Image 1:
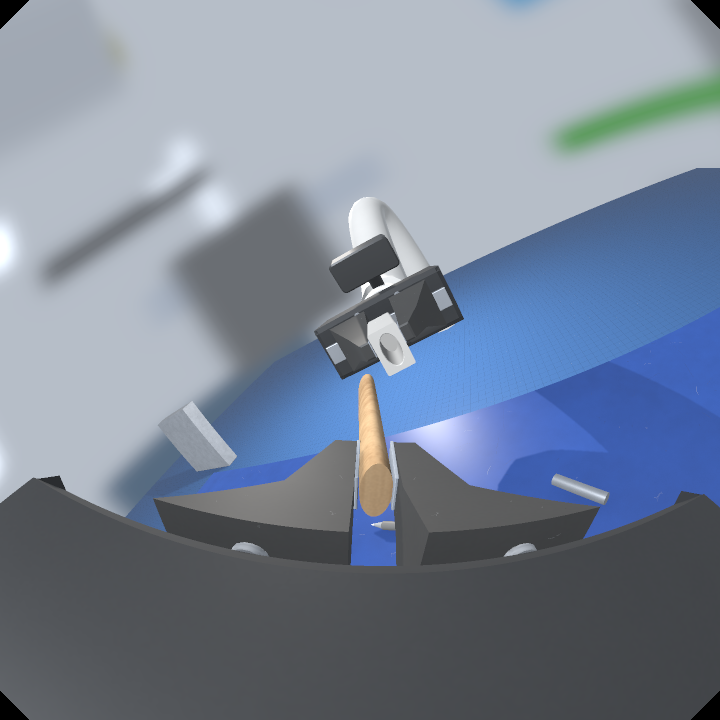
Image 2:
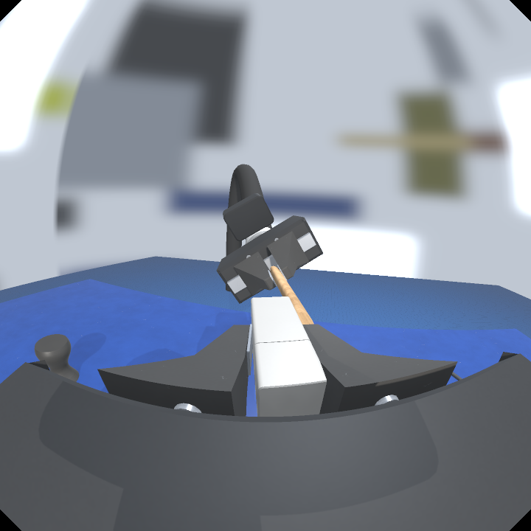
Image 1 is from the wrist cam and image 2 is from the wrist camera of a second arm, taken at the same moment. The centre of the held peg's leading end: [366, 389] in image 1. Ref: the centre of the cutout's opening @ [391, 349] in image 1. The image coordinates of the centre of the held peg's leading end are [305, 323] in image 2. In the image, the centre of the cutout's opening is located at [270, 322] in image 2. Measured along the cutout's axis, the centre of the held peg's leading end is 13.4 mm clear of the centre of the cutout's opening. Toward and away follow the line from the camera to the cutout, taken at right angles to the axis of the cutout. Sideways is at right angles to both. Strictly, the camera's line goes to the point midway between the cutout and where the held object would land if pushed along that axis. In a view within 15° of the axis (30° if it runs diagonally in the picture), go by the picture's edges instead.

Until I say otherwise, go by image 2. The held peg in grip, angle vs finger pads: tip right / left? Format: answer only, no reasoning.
Right

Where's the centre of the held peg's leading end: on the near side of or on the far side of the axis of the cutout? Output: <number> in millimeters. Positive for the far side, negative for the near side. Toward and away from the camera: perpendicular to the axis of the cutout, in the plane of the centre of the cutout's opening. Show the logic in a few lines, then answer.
Image 2: tip at [305, 323], cutout at [270, 322]
Image 1: tip at [366, 389], cutout at [391, 349]
Let g be the gap along the axis, d the offset away from image 2's camera, and s the offset to the right in image 2
s ≈ 16.1 mm
In image 2 it looks -4.8 mm out along the axis: 0.5 g - 0.86 d + 0.13 s = -4.8
In image 1 it looks 15.0 mm out along the axis: 0.23 g + 0.95 d - 0.2 s = 15.0
Solving: g = 13.6 mm, d = 15.9 mm
Answer: 15.9

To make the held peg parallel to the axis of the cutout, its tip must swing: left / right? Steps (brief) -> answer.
Tip at [305, 323]
50 mm back along its center line: [285, 289]
If it were straight, that would be at [288, 290]
The difference has a component of 2.4 px left
At about 1.35 px/mm, that's 2.4 / 1.35 = 1.8 mm
Its tail end leans asin(1.8 / 50) = 2° that way, so its tip points right
Answer: Left

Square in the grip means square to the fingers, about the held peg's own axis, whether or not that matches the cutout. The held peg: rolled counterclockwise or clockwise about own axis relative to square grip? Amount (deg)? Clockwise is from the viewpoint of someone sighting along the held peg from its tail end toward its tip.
Clockwise, 1 degree

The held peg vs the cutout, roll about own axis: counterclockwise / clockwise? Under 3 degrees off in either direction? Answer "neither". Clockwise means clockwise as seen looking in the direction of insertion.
Clockwise

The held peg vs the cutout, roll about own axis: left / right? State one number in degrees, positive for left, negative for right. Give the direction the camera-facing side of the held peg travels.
32

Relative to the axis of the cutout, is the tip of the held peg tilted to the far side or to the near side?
Far side

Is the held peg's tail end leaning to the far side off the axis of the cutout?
No

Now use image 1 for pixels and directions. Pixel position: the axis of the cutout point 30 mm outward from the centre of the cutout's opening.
[397, 364]

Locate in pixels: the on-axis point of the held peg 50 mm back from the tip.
[370, 431]

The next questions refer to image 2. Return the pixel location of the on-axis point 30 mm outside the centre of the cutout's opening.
[264, 297]

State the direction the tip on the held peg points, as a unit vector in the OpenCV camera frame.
[0.14, 0.28, -0.95]

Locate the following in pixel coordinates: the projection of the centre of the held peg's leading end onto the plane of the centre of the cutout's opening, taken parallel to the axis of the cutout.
[311, 336]

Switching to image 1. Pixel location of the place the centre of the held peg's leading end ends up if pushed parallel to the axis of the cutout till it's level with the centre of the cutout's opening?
[366, 381]
